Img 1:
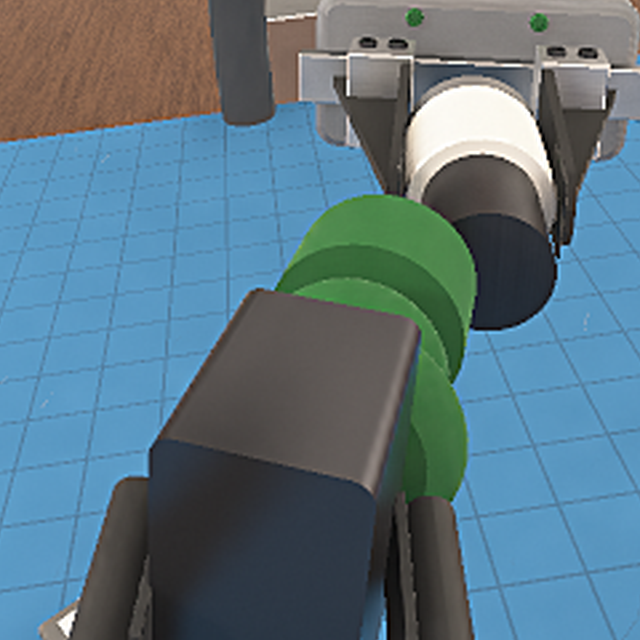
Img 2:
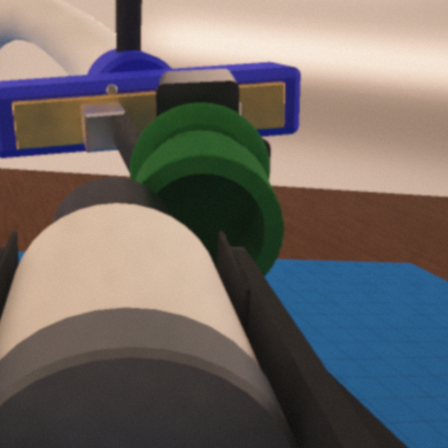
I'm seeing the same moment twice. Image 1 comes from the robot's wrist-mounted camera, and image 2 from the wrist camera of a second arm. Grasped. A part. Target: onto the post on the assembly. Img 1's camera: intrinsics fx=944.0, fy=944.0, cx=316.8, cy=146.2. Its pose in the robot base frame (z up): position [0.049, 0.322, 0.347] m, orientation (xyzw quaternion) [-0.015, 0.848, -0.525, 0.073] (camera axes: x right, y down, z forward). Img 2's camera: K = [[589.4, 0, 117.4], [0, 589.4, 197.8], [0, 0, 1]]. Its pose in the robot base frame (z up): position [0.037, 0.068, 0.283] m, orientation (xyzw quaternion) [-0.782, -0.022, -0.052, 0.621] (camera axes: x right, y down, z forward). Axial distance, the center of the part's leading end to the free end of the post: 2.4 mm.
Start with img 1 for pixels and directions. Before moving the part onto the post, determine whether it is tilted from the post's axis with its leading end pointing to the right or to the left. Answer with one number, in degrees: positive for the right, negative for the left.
8
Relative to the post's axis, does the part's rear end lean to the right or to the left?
Left
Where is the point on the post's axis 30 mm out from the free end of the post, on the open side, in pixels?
(501, 373)
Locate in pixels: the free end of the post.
(488, 273)
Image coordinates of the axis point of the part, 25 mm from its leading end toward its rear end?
(357, 353)
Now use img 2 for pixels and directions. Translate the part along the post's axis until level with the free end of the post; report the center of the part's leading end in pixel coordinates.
(204, 236)
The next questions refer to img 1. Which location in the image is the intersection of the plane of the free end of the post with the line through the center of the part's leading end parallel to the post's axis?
(386, 269)
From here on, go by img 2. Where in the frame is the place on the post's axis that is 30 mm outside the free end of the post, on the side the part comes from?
(109, 191)
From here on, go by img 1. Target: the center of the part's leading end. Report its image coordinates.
(385, 276)
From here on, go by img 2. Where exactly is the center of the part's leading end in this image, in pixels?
(202, 232)
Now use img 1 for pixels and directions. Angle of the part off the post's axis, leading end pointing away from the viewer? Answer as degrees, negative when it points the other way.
1
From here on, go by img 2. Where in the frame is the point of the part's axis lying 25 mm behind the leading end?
(200, 194)
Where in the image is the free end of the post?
(112, 236)
